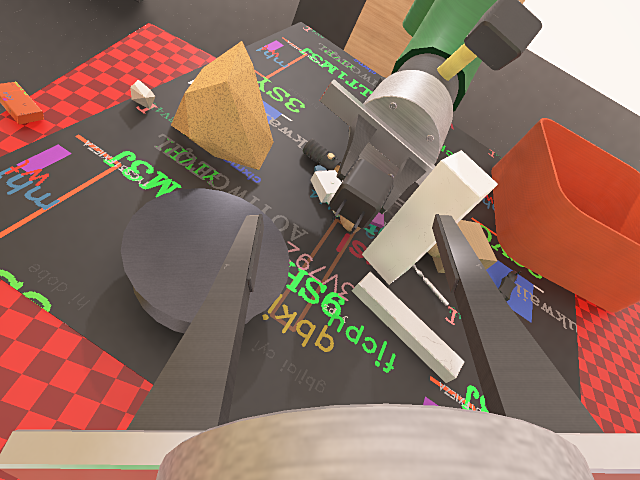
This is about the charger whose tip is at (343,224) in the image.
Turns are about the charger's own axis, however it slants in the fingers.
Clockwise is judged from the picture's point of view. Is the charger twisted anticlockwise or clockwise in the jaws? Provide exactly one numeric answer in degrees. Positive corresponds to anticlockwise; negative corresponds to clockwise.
8

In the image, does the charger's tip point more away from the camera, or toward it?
Toward

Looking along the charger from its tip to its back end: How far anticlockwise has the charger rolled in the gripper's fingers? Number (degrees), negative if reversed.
8
